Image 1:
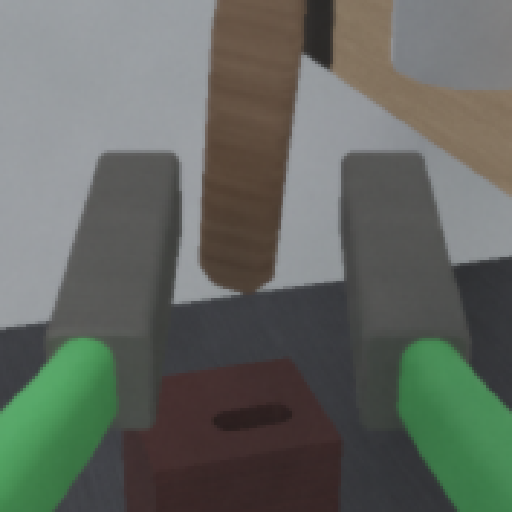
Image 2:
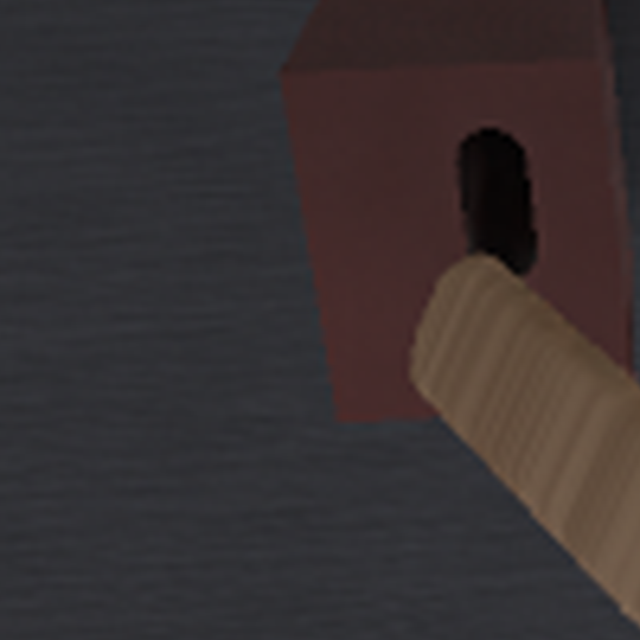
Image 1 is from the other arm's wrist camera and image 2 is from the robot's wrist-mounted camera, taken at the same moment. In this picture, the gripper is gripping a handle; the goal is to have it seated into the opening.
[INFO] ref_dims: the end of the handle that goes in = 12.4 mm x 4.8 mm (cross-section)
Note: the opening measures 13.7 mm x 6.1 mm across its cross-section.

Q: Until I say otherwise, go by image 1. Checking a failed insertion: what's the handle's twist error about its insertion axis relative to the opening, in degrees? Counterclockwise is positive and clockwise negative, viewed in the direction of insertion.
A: -31°

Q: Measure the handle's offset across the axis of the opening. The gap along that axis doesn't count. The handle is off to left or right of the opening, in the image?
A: Left

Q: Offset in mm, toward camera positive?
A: -2.8 mm

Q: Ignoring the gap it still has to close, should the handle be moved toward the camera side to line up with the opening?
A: Yes

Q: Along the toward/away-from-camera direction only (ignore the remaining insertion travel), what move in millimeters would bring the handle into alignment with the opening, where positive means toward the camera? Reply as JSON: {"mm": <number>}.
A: {"mm": 2.8}

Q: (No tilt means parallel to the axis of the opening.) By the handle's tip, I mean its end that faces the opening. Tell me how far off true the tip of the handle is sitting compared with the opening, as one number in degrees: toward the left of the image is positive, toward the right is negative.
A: 4°

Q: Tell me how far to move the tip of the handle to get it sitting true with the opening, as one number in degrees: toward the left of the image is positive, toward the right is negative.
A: -4°

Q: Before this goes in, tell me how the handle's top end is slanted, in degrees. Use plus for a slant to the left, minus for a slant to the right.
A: -4°

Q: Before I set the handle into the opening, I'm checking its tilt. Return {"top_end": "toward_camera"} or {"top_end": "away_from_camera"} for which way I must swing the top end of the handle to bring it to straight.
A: {"top_end": "away_from_camera"}

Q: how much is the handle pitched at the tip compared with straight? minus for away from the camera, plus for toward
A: -20°

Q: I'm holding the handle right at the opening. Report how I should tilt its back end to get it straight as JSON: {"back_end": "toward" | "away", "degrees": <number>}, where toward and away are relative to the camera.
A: {"back_end": "away", "degrees": 20}
